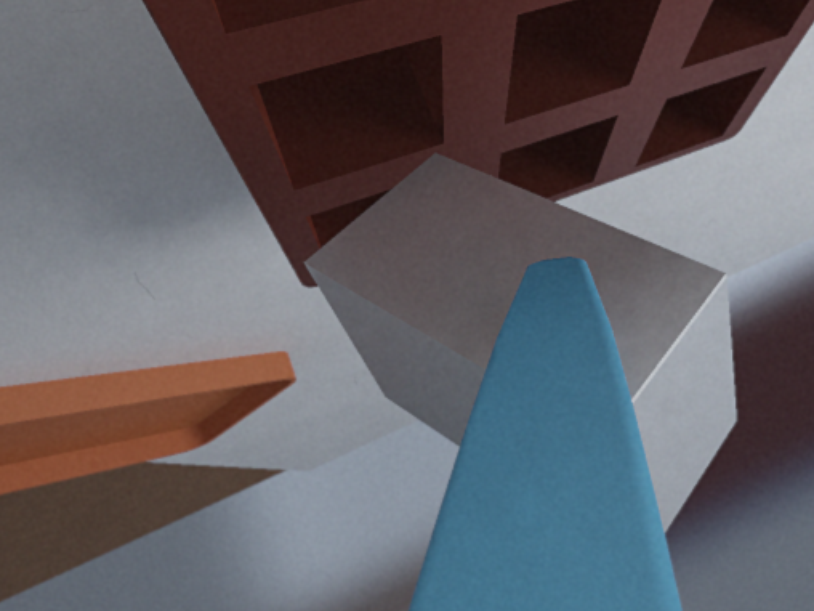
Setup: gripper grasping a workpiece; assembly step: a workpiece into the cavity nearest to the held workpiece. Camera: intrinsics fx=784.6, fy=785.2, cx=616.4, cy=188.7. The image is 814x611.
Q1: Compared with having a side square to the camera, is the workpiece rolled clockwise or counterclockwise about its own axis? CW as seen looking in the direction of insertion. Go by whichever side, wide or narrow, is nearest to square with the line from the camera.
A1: Clockwise
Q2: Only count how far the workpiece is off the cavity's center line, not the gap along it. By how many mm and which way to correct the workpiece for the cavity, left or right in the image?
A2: 3 mm right
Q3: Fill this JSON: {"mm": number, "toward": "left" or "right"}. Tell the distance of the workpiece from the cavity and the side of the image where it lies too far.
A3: {"mm": 3, "toward": "left"}
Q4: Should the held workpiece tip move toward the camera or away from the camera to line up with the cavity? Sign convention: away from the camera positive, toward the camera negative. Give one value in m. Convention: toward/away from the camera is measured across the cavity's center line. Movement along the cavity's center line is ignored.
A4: 0.000
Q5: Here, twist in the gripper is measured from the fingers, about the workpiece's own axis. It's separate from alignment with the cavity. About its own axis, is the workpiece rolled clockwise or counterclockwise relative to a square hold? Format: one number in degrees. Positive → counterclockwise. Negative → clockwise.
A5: 0
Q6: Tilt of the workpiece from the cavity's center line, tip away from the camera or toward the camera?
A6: Away
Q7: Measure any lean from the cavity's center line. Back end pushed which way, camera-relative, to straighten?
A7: Away from the camera.
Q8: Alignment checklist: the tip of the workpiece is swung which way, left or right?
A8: left
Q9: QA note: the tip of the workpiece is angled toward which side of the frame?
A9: Left
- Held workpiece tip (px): (408, 278)
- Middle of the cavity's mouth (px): (361, 119)
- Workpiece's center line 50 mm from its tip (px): (634, 401)
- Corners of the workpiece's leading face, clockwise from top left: (302, 261), (434, 152), (487, 290), (384, 396)
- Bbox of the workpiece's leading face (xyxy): [302, 152, 487, 396]
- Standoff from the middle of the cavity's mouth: 0.034 m
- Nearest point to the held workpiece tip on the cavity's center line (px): (422, 272)
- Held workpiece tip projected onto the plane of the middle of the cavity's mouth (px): (348, 123)
